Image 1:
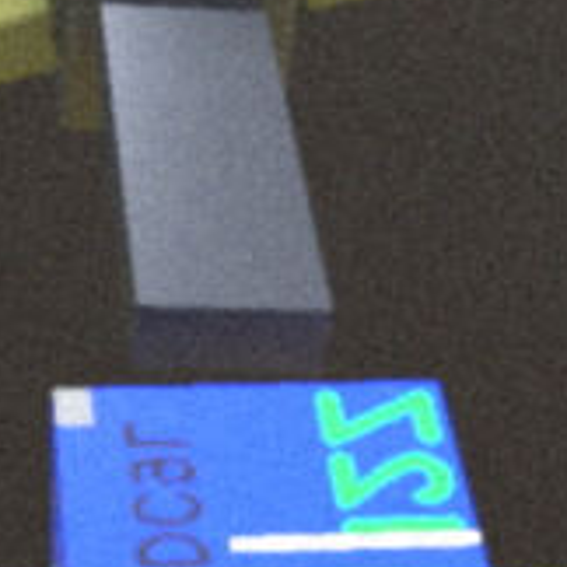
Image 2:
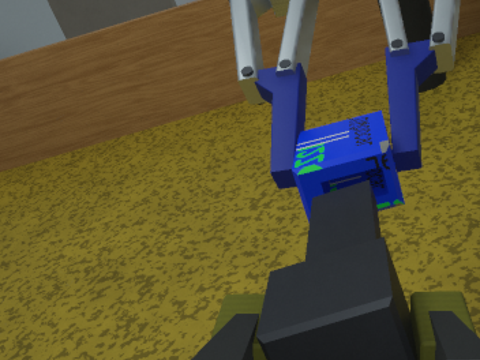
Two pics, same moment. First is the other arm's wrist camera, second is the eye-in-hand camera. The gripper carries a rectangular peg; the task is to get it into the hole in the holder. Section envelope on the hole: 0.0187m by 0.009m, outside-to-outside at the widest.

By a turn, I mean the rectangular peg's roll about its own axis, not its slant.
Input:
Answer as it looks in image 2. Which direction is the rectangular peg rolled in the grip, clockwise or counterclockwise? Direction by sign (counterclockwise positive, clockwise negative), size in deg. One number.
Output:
18
